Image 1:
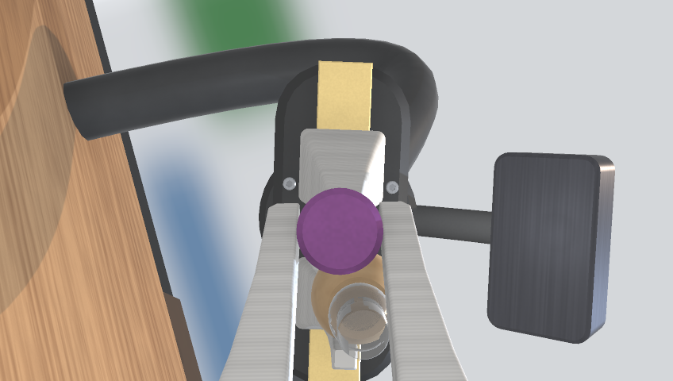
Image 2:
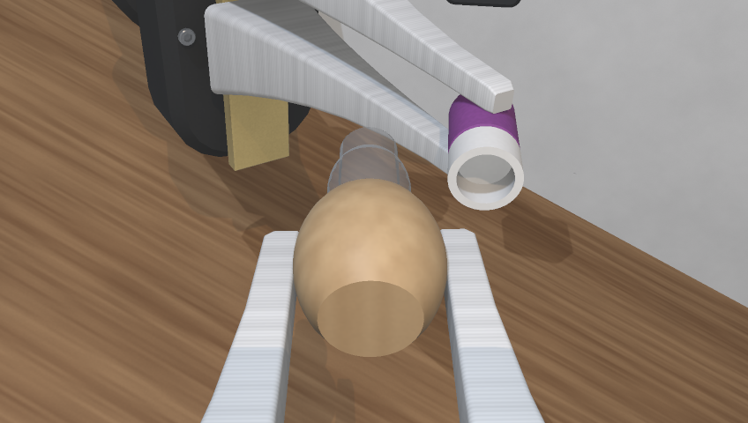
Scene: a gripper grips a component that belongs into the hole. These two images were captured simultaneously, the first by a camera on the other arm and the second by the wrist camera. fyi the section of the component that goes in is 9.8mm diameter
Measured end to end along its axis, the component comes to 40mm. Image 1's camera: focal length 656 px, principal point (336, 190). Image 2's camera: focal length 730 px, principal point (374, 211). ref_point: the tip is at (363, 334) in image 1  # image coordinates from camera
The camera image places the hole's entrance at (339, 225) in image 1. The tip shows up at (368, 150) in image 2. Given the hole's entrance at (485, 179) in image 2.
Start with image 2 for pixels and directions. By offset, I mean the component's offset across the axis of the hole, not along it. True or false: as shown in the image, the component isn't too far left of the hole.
False
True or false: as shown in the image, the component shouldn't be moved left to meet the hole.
True
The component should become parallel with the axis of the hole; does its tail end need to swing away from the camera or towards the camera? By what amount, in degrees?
1° towards
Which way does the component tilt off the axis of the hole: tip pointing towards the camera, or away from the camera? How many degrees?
1° towards
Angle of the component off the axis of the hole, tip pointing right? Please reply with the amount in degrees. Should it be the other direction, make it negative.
-6
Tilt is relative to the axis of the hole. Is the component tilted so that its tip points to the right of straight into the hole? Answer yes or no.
no
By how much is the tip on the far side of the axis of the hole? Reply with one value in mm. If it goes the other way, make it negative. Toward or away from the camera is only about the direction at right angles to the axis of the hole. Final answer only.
-5.0
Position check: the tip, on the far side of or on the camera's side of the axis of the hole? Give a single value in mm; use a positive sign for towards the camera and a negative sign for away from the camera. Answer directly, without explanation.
5.0
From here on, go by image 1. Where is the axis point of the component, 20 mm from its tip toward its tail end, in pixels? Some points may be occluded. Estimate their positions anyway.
(358, 306)
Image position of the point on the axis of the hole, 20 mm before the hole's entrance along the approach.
(339, 221)
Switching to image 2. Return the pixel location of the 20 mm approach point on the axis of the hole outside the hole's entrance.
(490, 251)
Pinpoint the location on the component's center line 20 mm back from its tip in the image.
(369, 221)
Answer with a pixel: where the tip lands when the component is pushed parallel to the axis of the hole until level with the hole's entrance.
(369, 148)
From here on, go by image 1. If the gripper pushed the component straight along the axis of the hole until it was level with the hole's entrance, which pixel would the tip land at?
(363, 335)
